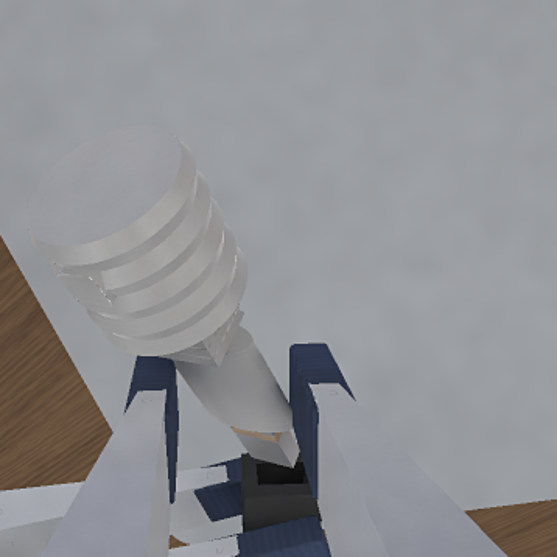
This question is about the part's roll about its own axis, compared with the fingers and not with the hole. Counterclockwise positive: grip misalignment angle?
-27°
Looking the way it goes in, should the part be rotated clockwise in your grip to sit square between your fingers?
No
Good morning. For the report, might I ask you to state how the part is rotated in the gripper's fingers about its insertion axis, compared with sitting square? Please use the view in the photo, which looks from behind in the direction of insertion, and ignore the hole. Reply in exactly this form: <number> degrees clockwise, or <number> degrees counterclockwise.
27 degrees clockwise
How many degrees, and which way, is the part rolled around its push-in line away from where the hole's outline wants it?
28° clockwise.
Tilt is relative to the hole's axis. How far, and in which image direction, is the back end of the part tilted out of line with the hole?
19° to the left
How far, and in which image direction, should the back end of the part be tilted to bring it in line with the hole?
19° to the right
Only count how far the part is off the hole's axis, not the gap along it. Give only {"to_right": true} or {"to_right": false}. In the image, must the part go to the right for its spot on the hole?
{"to_right": true}
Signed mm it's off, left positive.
1.6 mm
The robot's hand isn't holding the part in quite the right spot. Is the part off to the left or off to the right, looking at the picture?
It's off to the left.
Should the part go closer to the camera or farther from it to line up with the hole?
Farther
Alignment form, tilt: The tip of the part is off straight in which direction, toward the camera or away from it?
The tip is off straight by 9° away from the camera.
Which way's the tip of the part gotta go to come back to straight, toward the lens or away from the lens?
Toward
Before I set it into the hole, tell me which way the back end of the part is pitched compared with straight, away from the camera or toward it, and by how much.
Toward the camera by 9°
